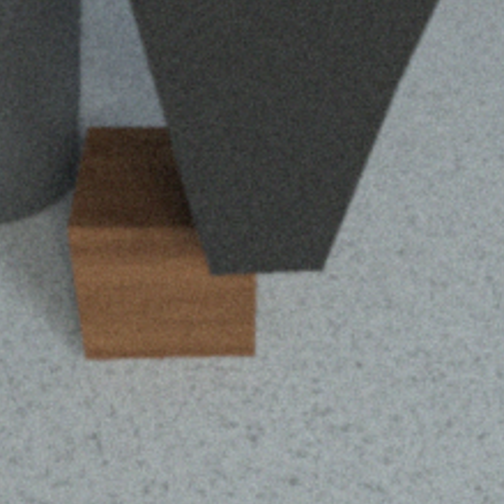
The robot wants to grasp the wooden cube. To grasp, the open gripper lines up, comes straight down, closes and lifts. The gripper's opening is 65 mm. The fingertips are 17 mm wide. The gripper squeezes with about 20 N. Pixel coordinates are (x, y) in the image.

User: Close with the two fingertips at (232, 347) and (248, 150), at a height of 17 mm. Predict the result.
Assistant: It's held firmly, and lifts cleanly.
